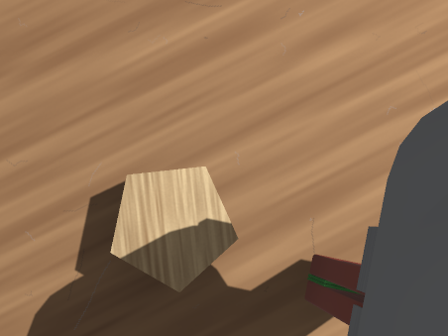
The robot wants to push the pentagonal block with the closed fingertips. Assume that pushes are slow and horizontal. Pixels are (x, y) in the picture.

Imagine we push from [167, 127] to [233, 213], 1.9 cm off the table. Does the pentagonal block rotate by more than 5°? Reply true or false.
true

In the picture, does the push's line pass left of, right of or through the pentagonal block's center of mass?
Right of it

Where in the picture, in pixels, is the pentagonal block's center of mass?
[171, 224]

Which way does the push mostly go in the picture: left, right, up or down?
down
